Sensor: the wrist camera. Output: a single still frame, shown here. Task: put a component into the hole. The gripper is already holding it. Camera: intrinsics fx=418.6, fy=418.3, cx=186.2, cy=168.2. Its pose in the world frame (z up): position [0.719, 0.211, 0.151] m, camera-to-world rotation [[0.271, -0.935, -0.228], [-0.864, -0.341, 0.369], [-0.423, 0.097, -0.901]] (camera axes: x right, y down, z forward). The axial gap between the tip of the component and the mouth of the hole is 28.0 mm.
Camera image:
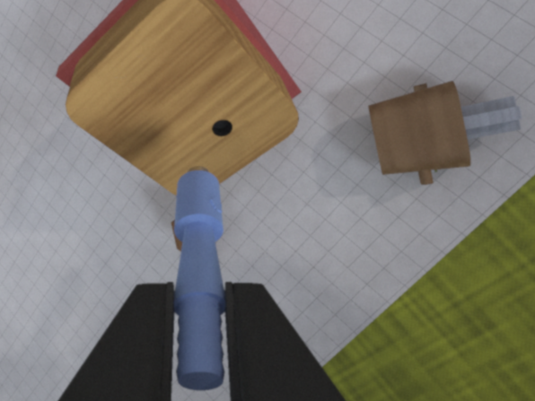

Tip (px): (198, 174)
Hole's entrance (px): (222, 128)
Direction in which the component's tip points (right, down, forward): [0.01, -0.66, 0.75]
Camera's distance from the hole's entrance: 15.0 cm
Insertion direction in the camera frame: [-0.07, -0.65, 0.75]
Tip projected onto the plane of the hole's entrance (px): (190, 120)
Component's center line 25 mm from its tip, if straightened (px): (206, 240)
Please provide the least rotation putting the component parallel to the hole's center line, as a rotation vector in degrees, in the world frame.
[4, 0, 3]
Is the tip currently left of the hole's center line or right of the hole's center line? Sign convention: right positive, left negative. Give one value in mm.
-10.4
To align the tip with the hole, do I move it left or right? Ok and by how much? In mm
10.4 mm right
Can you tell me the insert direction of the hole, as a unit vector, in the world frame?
[0.42, 0.56, -0.71]
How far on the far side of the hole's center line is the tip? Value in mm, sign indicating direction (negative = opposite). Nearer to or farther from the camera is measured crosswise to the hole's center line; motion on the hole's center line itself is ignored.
-5.6
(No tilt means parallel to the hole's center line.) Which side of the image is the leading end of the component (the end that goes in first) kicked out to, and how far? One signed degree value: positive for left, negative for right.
-5°
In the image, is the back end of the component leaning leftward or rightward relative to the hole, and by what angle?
Leftward, 5°
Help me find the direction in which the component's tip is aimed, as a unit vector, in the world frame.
[0.45, 0.49, -0.75]
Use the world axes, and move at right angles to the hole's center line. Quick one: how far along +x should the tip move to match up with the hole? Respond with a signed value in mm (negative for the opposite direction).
0.2
